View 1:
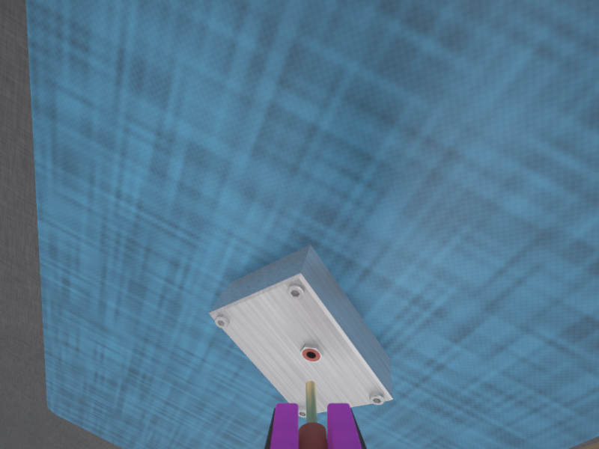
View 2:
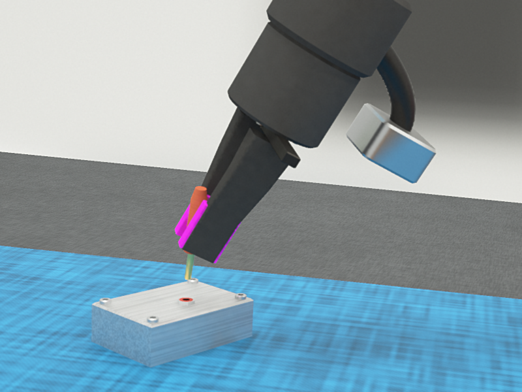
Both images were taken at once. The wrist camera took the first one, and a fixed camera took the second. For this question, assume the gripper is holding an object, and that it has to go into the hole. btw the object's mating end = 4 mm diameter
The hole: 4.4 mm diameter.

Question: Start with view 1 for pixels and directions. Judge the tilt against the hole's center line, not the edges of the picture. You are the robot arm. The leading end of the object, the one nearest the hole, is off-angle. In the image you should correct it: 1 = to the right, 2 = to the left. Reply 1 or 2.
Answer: 1

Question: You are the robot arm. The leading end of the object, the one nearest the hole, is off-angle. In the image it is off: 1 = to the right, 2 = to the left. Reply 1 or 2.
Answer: 2

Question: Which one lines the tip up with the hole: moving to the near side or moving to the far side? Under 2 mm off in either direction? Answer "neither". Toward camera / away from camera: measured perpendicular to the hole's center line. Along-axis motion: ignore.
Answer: neither

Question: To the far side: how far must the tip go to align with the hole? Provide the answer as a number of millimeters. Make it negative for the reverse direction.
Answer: +0.5

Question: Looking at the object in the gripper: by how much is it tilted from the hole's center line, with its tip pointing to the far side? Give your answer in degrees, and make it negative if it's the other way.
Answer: +6

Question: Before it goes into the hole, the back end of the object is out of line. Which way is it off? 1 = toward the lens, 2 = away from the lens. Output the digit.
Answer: 1

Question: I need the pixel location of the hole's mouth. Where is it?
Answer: (311, 355)

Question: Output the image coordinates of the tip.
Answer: (310, 383)

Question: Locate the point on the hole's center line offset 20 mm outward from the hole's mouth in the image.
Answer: (302, 399)

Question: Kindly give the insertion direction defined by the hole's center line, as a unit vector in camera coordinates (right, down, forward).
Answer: [0.21, -0.44, 0.87]

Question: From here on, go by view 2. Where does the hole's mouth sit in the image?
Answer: (186, 299)

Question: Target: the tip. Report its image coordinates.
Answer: (187, 278)

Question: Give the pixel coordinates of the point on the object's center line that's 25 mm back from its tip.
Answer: (193, 239)

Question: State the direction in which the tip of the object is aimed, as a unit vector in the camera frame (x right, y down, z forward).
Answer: [-0.16, 0.92, 0.36]

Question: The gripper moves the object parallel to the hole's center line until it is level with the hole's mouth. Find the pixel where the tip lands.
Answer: (187, 300)

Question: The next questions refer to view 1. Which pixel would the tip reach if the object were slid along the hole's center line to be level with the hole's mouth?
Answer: (315, 355)
